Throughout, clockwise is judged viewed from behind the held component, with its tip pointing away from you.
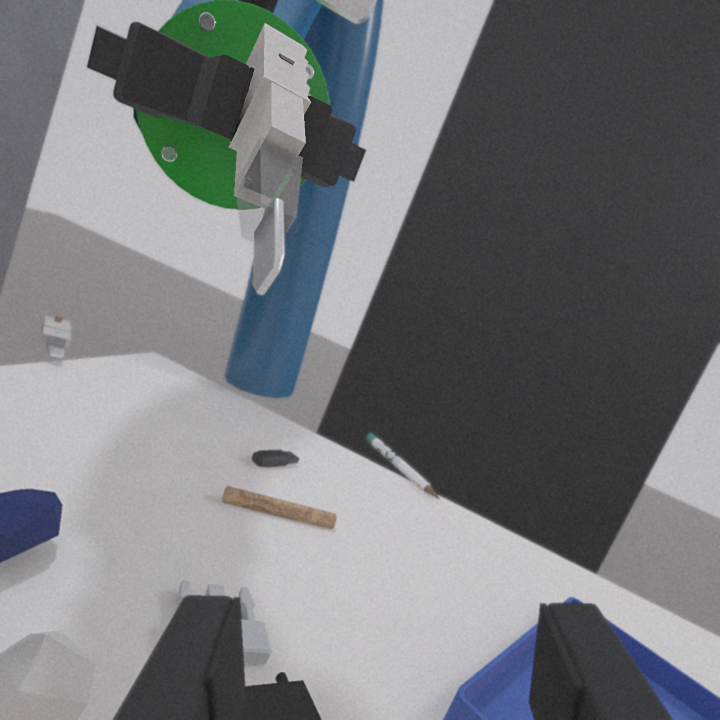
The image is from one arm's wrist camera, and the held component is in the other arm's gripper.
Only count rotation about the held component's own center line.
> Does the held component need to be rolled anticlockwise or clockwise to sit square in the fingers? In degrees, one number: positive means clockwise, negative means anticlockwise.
3.3
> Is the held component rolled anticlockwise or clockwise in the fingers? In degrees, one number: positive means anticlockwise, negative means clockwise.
3.3
